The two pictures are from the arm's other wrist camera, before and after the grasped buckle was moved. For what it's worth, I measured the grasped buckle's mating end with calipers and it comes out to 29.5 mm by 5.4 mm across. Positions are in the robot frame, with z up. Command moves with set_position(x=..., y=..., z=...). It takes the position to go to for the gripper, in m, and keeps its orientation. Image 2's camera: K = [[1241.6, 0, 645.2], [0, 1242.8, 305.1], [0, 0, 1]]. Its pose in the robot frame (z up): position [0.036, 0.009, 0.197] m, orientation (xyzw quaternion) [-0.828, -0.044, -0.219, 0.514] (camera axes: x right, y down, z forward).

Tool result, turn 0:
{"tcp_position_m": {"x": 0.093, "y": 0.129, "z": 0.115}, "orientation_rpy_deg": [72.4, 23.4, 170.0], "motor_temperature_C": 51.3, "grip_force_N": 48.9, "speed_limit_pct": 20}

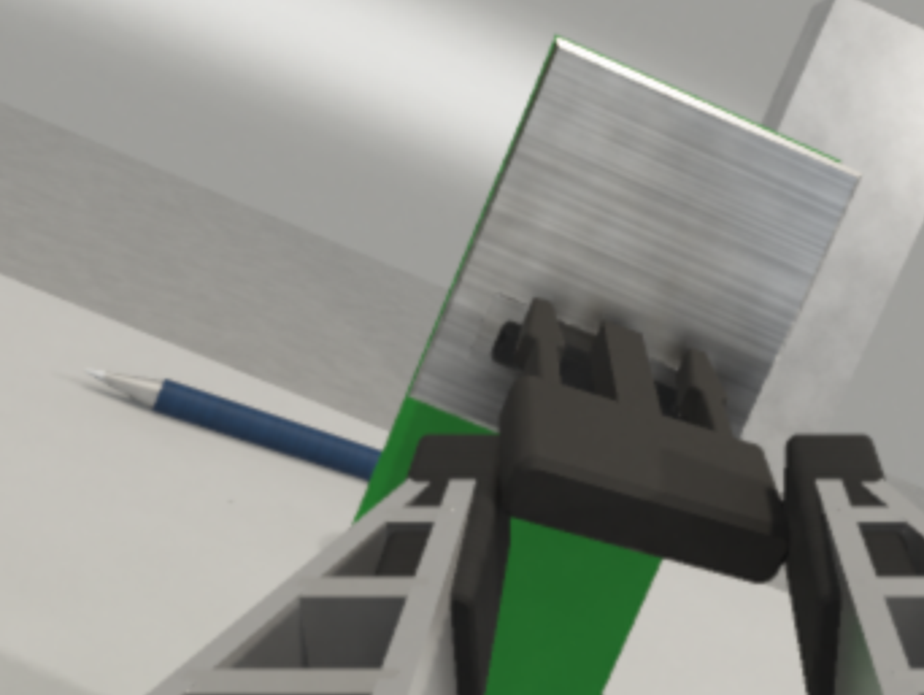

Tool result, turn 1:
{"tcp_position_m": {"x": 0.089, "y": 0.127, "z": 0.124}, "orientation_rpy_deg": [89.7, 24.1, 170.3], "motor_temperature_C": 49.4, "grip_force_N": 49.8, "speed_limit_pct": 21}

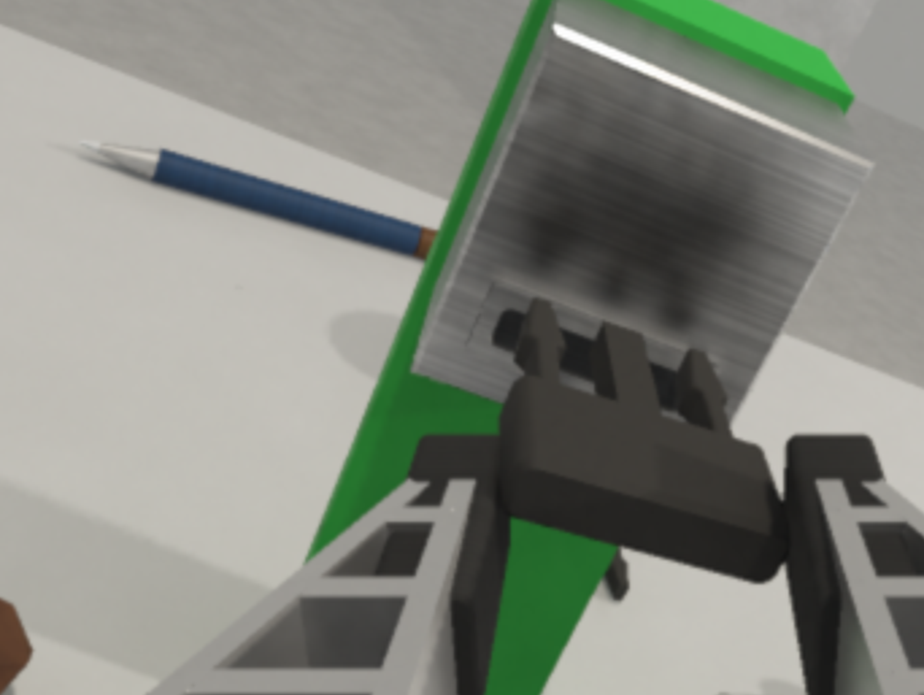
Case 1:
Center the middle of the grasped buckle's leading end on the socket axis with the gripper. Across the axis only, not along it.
set_position(x=0.089, y=0.127, z=0.116)

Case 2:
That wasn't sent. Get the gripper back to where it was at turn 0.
set_position(x=0.093, y=0.129, z=0.115)

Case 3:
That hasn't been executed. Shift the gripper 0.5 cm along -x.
set_position(x=0.084, y=0.127, z=0.124)

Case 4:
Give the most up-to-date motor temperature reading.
49.4 C
